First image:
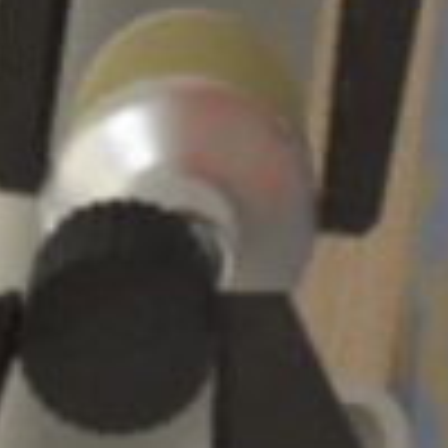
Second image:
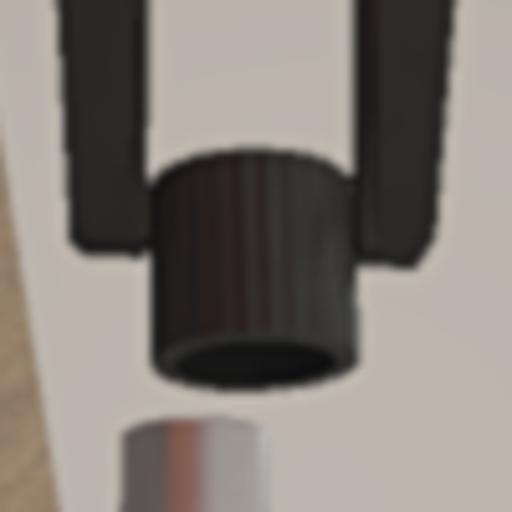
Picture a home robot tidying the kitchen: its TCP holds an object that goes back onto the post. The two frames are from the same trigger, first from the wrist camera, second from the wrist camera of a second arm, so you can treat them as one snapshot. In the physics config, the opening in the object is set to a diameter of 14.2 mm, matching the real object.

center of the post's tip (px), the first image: (174,265)
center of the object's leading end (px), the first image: (122,282)
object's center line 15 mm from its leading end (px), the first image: (116,340)
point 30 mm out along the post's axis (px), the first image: (161,386)
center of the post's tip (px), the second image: (196,435)
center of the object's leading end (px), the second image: (256,364)
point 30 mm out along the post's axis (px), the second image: (200,112)
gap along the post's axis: 6.4 mm
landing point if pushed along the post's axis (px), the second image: (255,435)
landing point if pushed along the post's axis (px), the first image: (126,260)

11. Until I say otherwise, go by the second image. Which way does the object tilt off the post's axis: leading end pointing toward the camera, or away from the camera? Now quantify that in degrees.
0 degrees
